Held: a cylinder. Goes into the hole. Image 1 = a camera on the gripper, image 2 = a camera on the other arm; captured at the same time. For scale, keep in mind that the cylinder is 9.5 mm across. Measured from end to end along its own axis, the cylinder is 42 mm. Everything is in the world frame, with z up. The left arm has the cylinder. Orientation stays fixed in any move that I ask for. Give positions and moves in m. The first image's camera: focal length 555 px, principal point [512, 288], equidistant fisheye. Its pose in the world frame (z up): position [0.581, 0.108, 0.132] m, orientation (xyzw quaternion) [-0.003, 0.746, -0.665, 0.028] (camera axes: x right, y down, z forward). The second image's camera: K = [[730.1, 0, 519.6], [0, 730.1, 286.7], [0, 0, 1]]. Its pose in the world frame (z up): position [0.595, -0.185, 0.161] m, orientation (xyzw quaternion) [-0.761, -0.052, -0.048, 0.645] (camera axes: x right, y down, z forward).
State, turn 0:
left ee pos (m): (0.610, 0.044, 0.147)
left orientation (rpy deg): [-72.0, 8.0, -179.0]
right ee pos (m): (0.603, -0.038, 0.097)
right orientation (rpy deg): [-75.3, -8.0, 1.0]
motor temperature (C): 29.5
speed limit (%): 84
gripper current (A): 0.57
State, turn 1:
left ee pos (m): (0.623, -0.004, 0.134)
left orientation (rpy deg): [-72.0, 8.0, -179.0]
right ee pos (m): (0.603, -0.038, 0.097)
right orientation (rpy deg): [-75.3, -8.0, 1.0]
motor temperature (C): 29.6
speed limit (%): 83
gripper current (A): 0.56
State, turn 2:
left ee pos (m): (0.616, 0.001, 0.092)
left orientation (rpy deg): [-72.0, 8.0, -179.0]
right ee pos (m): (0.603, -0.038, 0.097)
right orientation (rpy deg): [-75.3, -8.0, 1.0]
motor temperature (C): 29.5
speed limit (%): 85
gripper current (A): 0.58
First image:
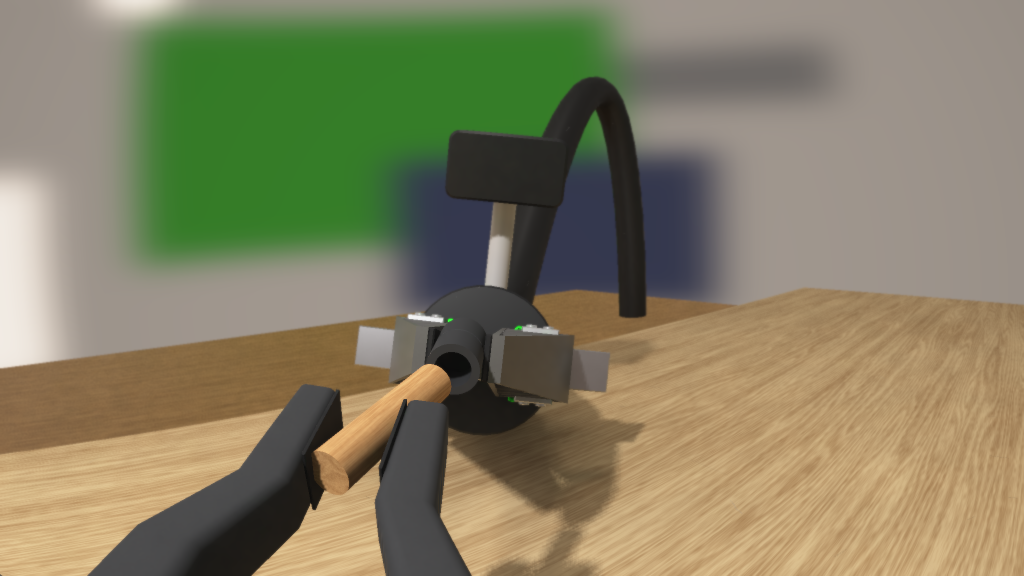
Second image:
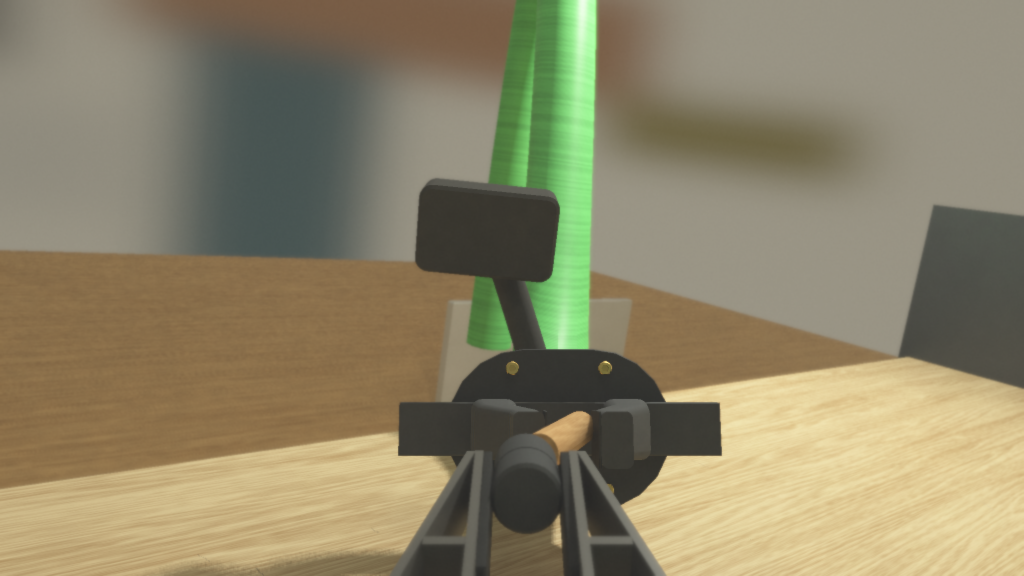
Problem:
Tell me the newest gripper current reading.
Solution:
0.58 A
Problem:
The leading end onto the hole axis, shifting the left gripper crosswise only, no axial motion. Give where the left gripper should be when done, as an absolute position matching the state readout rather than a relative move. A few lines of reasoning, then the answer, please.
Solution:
Now at (0.616, 0.001, 0.092)
Move by (-0.003, 0.000, 0.000)
x: 0.616 - 0.003 = 0.613
y: 0.001 + 0.000 = 0.001
z: 0.092 + 0.000 = 0.092
Answer: (0.613, 0.001, 0.092)
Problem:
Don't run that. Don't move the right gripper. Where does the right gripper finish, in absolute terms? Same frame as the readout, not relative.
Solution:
(0.603, -0.038, 0.097)
